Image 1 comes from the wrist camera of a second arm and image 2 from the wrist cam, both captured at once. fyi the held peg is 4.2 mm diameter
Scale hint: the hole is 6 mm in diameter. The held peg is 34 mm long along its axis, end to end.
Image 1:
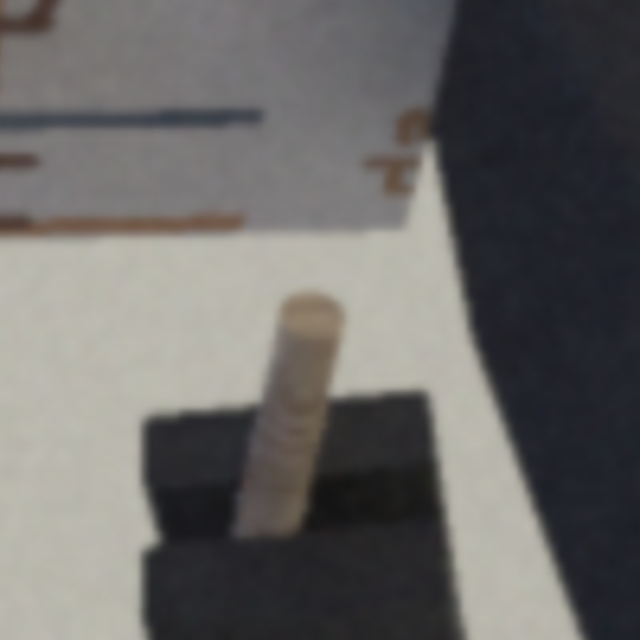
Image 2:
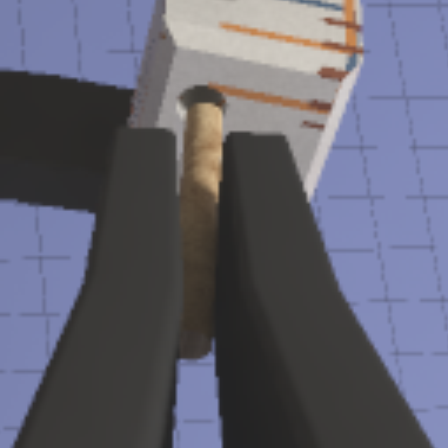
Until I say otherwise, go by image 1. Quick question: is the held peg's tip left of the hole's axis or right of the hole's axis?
Right

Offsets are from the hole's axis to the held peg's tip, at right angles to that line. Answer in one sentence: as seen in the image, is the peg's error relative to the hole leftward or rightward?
Its error is rightward.
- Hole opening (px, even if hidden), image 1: [219, 179]
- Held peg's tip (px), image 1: [312, 315]
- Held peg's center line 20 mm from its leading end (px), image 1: [268, 519]
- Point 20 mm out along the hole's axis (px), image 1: [180, 403]
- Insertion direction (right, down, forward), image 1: [0.09, -0.72, -0.69]
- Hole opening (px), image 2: [201, 105]
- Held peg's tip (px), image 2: [204, 117]
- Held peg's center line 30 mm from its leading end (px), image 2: [191, 317]
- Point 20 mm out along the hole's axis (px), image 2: [194, 222]
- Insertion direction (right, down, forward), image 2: [0.07, -0.76, 0.64]
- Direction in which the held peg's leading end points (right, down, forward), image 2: [0.07, -0.76, 0.64]
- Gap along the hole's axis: 11.1 mm
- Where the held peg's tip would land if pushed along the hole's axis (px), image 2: [207, 55]
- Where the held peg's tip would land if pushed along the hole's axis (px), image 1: [340, 187]

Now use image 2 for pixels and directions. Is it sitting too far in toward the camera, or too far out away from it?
Too far in toward the camera

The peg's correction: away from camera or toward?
Away from the camera.
